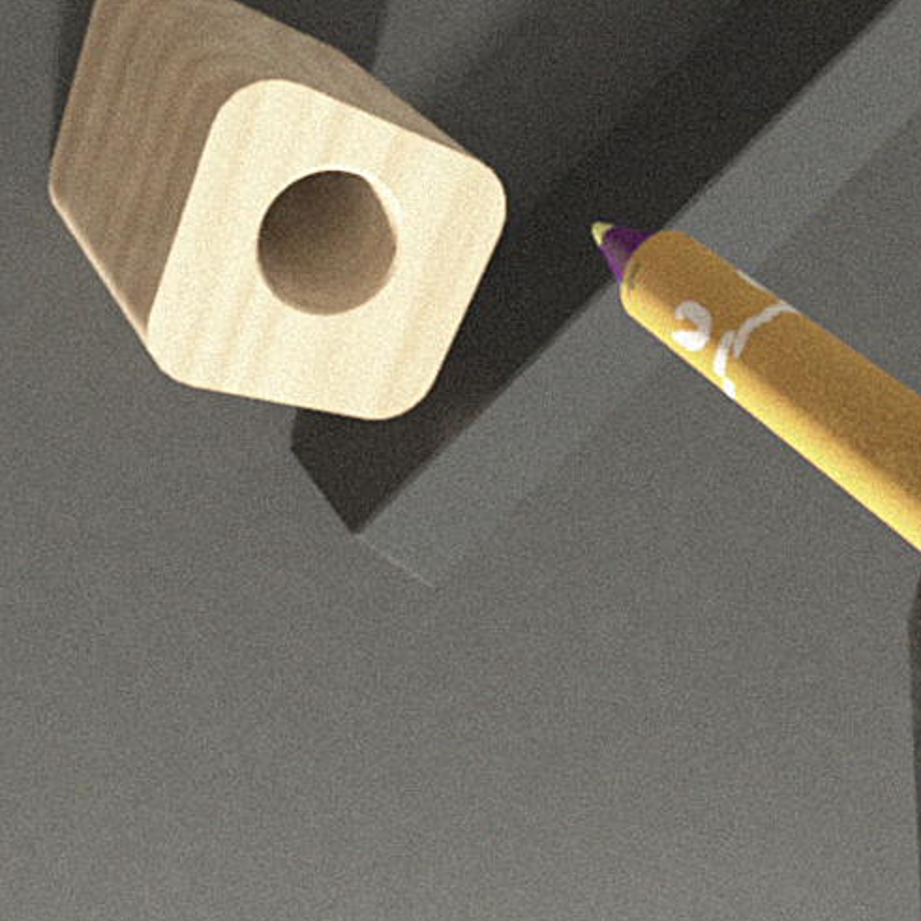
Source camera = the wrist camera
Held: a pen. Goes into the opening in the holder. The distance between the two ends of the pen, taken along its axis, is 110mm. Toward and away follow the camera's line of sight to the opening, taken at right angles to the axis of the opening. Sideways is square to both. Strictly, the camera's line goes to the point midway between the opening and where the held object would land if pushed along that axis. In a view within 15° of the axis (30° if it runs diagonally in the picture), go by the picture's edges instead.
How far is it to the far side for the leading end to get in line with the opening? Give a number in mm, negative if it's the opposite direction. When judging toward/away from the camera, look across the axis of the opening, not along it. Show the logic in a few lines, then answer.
Leading end at (596, 227), opening at (332, 244)
Gap along the axis ≈ 13.0 mm
Pushed straight in, it lands at (532, 178)
Its miss has a component of 115.1 px to the far side
Scale that way ≈ 8.26 px/mm
Offset = 115.1 / 8.26 = 13.9 mm
So: -13.9
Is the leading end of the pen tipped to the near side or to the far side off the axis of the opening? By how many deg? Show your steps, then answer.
If it were straight, the pen would be seen about 42° from end-on
It's seen about 40° from end-on
Its tail end leans 42 - 40 = 2° to the near side, so its leading end points to the far side
So: 2° to the far side
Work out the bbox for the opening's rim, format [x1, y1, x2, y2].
[259, 170, 400, 311]
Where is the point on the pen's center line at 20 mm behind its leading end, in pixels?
(710, 313)
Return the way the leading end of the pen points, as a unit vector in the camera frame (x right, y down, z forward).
[-0.57, -0.59, 0.57]
